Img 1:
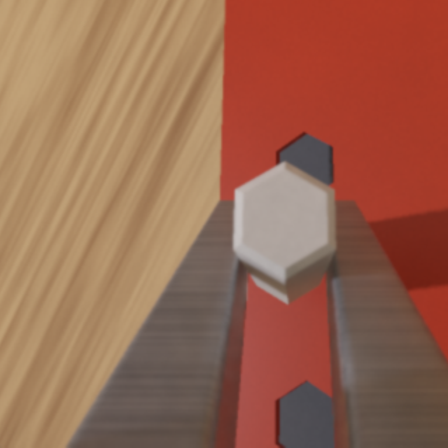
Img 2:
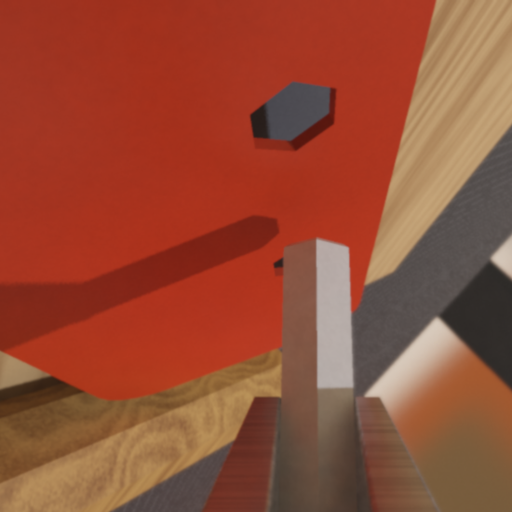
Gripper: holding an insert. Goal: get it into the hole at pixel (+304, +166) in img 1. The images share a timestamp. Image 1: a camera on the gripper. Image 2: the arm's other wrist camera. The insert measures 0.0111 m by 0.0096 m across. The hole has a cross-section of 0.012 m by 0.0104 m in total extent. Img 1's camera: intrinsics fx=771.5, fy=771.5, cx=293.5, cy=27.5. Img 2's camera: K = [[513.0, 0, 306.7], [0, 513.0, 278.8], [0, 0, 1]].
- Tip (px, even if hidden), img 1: [288, 266]
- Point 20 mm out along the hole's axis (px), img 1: [257, 143]
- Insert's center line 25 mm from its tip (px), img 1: [287, 248]
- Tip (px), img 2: [315, 250]
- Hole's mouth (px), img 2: [300, 260]
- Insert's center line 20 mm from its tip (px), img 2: [316, 381]
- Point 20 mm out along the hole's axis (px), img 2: [341, 358]
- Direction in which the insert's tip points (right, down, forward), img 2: [0.00, -0.93, 0.37]
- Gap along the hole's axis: 6.6 mm
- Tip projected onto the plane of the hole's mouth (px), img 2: [300, 215]
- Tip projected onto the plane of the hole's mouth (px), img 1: [303, 269]
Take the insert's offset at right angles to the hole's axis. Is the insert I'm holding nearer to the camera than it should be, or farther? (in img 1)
It's nearer than it should be.
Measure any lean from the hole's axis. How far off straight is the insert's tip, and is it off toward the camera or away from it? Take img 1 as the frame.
19°, away from the camera
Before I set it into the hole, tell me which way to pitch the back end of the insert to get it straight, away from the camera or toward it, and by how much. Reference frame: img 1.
Away from the camera by 19°
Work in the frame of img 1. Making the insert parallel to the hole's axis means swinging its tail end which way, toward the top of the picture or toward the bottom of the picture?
Down
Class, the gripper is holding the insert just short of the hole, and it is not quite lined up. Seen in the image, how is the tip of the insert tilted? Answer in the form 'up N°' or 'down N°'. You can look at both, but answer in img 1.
down 8°
